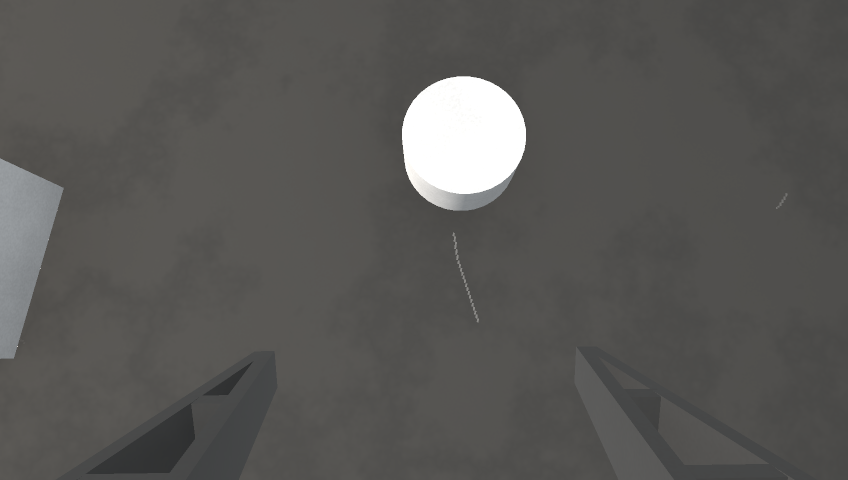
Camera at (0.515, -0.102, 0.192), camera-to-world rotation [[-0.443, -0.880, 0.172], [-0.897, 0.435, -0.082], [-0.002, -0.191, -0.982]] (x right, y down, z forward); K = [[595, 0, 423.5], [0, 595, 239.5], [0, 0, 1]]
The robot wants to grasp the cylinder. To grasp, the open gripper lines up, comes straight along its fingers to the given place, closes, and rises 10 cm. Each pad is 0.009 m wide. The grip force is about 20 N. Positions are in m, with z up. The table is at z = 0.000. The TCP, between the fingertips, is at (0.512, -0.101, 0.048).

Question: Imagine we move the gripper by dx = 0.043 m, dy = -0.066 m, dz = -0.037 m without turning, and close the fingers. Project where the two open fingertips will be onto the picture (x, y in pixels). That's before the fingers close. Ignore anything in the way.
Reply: (440, 148) and (662, 144)

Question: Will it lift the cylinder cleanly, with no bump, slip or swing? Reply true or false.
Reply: false
